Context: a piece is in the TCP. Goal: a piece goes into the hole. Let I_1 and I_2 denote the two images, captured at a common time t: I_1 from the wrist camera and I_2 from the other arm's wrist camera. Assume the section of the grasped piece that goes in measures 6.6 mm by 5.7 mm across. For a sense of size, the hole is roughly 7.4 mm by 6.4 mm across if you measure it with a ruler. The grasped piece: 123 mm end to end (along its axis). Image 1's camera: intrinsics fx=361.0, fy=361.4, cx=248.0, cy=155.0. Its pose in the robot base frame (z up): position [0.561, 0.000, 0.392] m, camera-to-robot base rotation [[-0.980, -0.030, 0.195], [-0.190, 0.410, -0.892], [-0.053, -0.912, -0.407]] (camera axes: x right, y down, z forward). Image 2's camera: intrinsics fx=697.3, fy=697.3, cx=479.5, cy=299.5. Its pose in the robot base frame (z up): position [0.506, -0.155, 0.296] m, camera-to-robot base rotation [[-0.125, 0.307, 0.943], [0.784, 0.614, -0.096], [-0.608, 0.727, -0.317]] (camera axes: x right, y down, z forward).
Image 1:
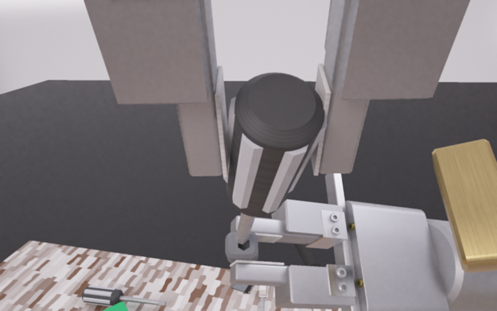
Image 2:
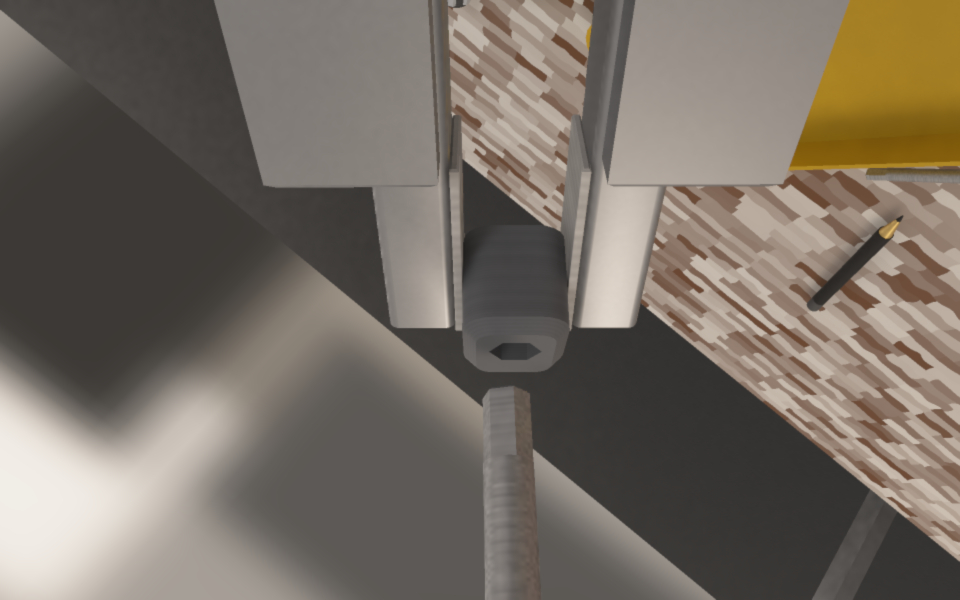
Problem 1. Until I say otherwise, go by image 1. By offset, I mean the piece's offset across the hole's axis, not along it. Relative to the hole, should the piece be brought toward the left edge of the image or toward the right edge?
It should be brought toward the right edge.

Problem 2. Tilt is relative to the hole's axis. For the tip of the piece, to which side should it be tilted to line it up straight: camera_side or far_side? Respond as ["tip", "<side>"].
["tip", "camera_side"]

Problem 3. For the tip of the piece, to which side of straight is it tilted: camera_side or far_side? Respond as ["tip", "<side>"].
["tip", "far_side"]

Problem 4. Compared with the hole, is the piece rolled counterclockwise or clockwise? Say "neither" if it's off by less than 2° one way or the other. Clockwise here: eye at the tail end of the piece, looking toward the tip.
Counterclockwise

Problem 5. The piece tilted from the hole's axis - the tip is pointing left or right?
Left

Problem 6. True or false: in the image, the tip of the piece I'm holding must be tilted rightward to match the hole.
True

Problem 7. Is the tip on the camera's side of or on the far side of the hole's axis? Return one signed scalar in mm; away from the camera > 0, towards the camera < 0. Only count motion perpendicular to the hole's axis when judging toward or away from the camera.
1.5

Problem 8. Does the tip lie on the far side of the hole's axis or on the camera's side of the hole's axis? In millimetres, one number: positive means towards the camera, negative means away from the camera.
-1.5

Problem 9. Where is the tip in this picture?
[241, 238]

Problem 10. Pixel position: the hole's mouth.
[243, 243]

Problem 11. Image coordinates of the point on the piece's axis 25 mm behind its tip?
[245, 224]

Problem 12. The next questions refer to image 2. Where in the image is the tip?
[505, 393]

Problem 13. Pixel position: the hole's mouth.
[515, 351]

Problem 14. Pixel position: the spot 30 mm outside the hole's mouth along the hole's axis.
[520, 581]

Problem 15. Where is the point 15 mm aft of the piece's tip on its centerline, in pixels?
[509, 501]

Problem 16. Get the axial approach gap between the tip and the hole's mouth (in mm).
5.8

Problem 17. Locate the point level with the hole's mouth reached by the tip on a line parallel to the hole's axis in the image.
[505, 354]

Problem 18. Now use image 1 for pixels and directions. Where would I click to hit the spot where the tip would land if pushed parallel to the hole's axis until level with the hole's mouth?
[241, 241]
